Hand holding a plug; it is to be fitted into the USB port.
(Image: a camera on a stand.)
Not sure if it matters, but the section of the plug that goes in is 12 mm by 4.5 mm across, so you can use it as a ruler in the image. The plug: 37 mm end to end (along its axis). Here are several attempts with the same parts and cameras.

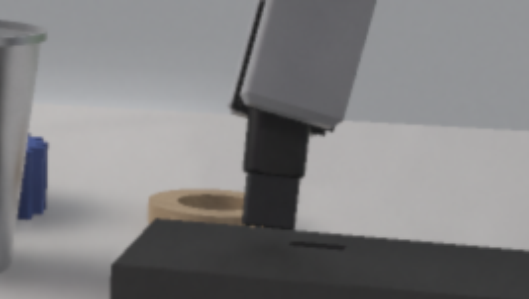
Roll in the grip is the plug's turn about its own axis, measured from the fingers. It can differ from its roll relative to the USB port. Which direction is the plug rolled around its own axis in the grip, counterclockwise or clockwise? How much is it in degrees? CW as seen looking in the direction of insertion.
Counterclockwise, 5°
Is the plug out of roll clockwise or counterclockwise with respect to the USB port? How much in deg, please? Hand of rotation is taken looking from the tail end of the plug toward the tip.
Counterclockwise, 21°
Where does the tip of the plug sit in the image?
[267, 227]
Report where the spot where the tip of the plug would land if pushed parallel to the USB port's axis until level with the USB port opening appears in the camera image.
[266, 241]
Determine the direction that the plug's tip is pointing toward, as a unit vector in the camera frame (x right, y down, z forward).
[-0.10, 0.99, 0.10]
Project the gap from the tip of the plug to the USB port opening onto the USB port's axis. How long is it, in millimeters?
3.3 mm

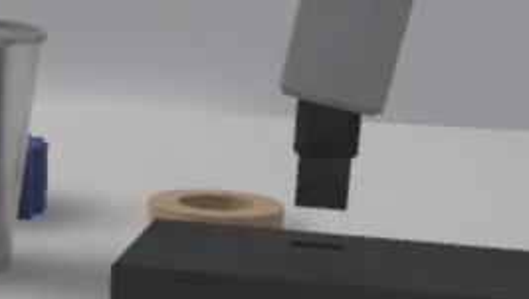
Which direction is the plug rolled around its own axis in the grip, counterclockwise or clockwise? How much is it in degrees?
0°
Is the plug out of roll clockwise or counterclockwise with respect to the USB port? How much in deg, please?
0°
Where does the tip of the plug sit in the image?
[320, 207]
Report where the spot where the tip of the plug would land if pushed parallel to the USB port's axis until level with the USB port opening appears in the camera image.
[317, 245]
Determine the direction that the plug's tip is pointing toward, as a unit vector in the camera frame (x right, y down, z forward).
[-0.05, 0.93, 0.36]
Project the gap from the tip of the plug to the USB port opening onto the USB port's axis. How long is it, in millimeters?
9.1 mm

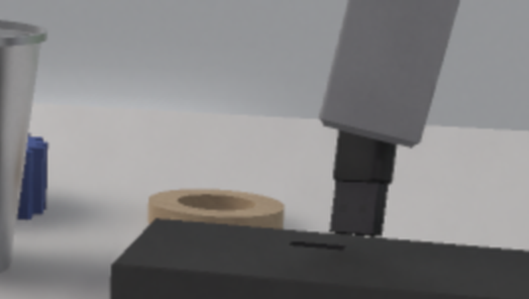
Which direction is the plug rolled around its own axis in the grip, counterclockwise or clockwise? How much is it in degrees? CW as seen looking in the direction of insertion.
Clockwise, 30°
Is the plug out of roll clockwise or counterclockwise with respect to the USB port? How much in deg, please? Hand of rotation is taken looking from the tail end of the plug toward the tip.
Clockwise, 30°
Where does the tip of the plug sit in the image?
[355, 234]
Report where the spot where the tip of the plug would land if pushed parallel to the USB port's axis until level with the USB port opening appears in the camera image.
[354, 248]
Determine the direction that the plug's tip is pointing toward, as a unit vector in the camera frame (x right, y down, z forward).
[-0.11, 0.99, 0.10]
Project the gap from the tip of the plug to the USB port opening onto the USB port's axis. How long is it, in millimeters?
3.4 mm

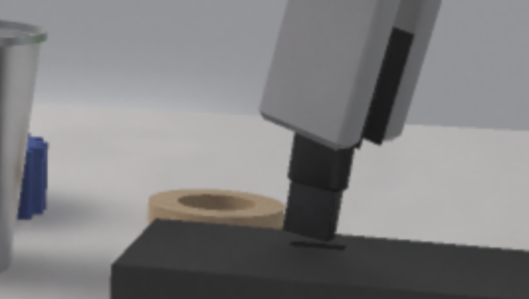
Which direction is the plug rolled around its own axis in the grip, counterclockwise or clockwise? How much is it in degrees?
Counterclockwise, 8°
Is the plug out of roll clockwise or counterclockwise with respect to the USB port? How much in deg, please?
Clockwise, 19°
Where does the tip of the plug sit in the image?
[308, 234]
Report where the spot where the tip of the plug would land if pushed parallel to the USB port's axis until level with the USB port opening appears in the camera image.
[307, 241]
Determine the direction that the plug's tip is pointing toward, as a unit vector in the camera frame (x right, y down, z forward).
[-0.13, 0.92, 0.37]
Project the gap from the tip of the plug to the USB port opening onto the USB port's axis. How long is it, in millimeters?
1.6 mm
